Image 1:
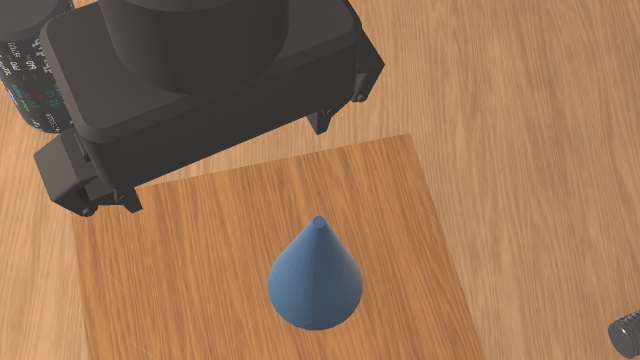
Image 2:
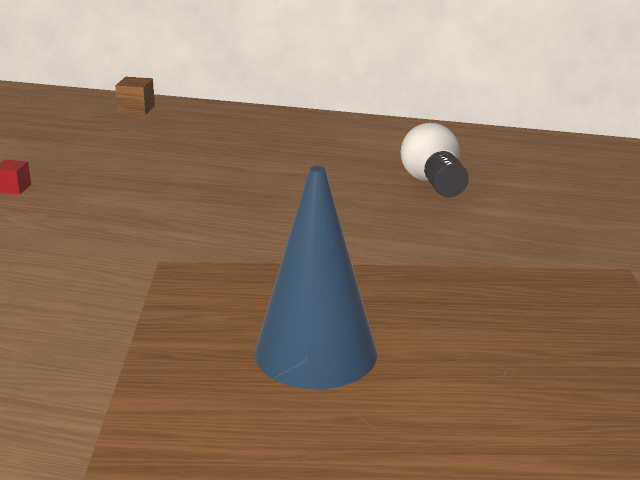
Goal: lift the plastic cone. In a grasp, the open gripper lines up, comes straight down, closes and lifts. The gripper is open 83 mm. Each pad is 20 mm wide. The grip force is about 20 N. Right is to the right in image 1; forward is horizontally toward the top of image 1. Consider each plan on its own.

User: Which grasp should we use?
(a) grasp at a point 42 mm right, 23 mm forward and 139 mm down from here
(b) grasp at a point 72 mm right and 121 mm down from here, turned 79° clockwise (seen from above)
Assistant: (a)

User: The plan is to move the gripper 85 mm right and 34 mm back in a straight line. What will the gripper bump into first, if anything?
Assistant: Nothing

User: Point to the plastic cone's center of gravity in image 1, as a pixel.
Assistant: (316, 268)
